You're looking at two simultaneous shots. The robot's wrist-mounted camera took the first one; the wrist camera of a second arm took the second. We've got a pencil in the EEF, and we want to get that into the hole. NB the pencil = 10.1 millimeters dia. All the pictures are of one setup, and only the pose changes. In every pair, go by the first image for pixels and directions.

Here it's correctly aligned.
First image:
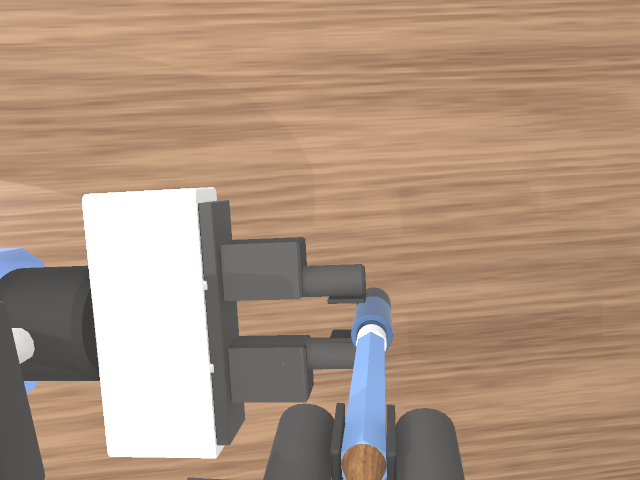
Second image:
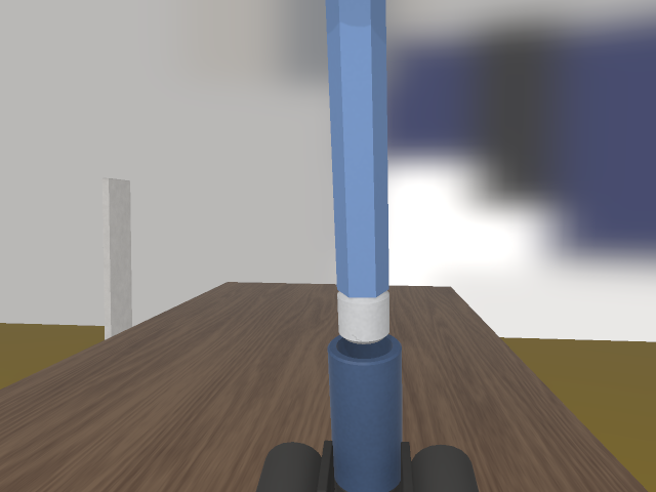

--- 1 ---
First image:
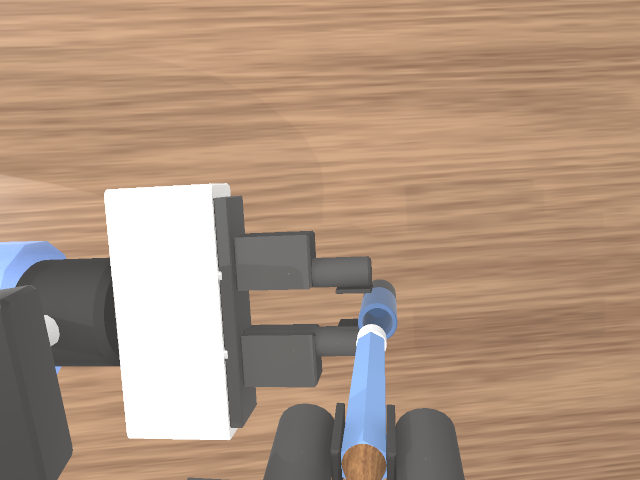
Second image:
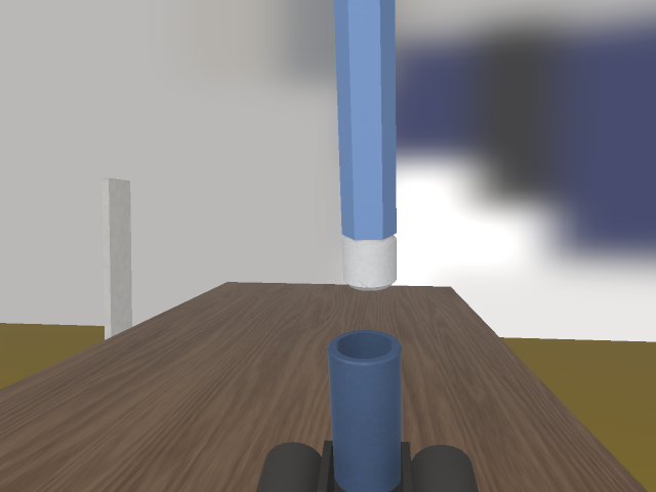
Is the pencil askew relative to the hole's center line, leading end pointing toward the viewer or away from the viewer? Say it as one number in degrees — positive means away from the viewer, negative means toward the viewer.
0

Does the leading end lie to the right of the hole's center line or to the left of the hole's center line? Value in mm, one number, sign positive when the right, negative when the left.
-1.6

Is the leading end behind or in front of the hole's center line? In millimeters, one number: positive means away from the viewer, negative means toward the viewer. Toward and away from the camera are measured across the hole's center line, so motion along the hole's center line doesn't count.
1.7

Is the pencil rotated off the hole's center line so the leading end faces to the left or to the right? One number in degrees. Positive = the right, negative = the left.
-1
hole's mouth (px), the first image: (377, 322)
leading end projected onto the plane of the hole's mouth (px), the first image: (373, 326)

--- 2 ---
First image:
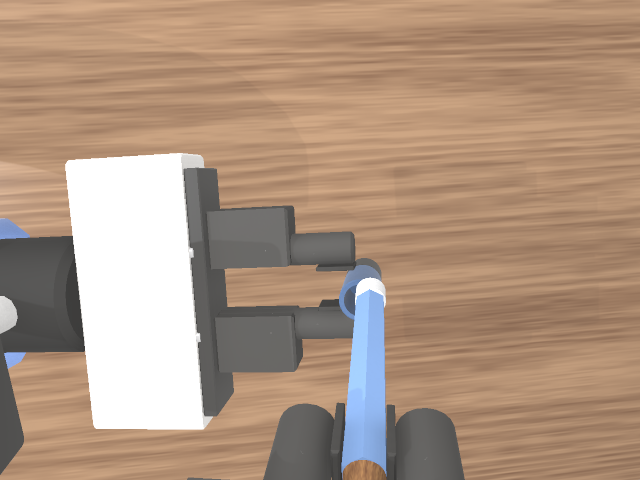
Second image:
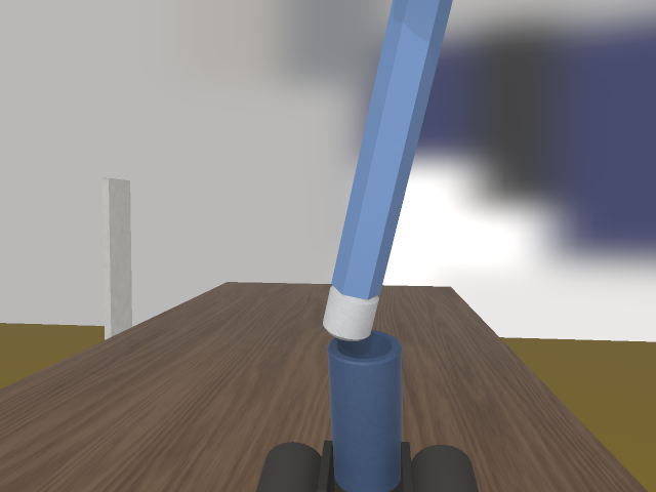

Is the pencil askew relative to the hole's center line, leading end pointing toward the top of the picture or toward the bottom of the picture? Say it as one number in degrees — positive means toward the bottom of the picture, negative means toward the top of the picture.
-14

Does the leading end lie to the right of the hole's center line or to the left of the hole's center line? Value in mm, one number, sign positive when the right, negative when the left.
3.7

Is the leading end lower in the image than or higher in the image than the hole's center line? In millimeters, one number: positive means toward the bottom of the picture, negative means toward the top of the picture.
-4.1

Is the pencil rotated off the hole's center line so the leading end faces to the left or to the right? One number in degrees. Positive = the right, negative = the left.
0
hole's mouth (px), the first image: (360, 300)
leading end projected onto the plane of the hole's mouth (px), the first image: (370, 289)

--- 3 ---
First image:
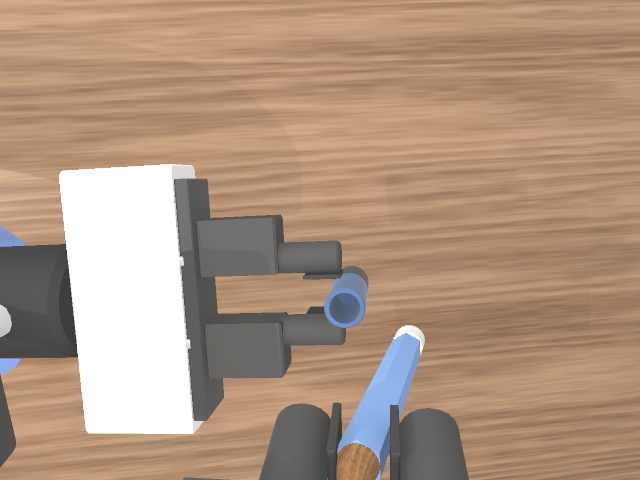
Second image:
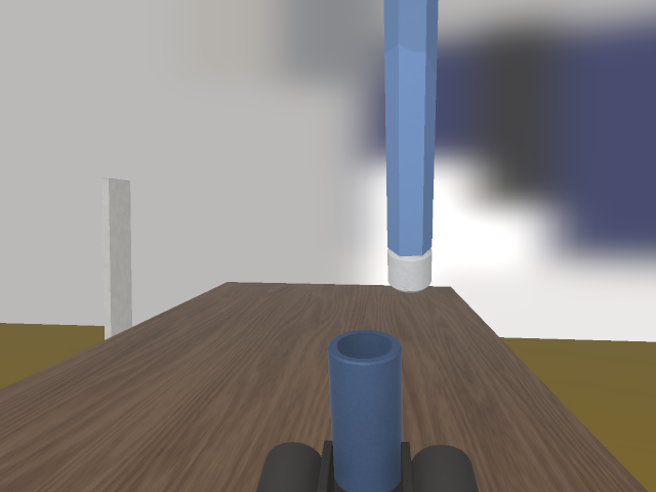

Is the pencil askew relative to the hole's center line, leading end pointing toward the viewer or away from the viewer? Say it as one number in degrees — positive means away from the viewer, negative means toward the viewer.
0

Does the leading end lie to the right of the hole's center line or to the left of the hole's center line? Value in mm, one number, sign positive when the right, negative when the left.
23.4

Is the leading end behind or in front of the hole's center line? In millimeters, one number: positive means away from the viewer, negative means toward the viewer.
8.5

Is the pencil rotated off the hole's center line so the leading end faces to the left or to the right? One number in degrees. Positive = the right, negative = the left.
10
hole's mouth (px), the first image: (344, 308)
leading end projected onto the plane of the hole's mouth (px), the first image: (409, 334)

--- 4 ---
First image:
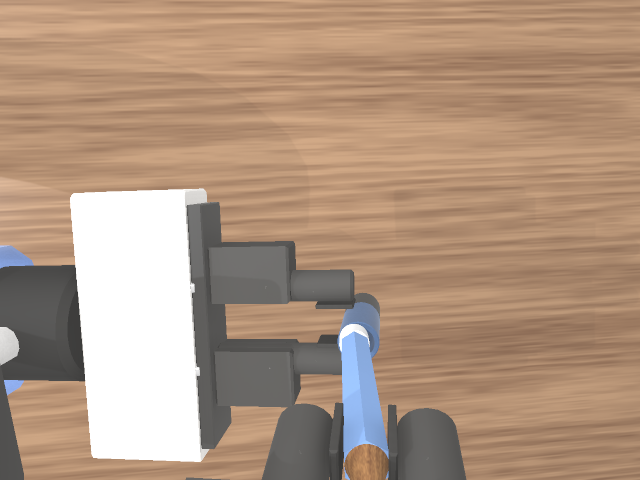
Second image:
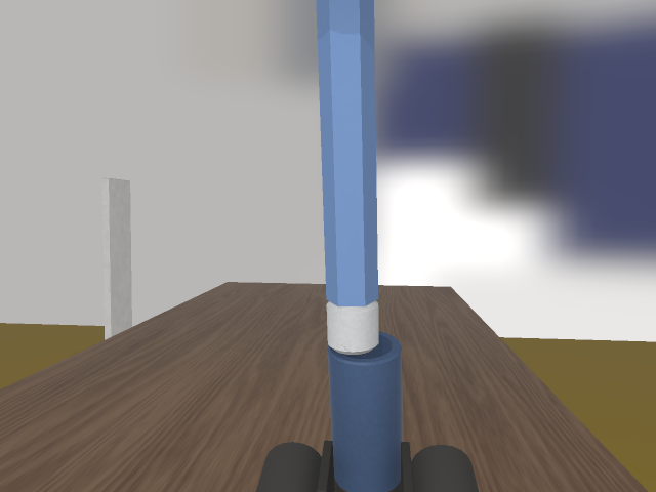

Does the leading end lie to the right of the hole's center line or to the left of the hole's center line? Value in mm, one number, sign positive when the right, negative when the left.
-1.9

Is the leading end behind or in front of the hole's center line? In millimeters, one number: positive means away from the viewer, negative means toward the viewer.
-1.8

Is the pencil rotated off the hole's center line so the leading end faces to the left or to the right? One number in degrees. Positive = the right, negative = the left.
-5
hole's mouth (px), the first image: (358, 342)
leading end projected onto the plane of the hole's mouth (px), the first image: (353, 336)

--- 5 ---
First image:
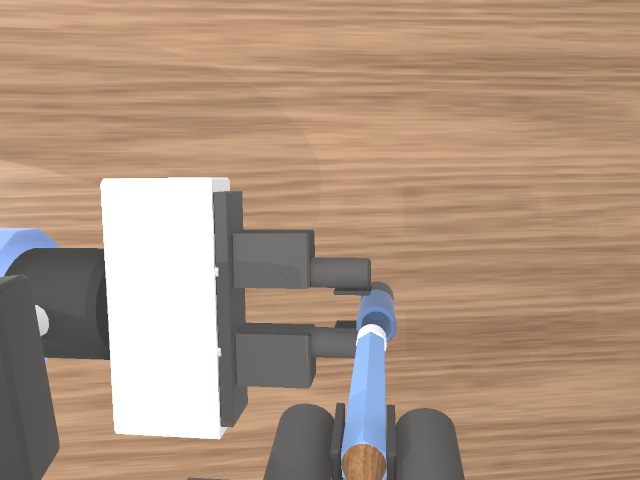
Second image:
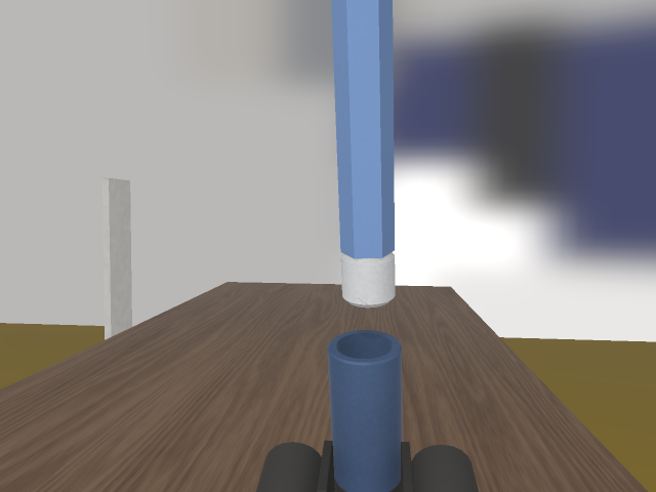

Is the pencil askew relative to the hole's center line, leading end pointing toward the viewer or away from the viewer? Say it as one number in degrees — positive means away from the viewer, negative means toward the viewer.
0

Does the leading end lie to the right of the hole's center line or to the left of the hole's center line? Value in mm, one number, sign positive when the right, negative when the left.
-1.4

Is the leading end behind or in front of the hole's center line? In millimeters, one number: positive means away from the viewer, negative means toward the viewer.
1.2

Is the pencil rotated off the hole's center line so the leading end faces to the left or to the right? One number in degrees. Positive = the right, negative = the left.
0
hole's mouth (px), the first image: (376, 326)
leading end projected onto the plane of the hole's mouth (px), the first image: (372, 329)
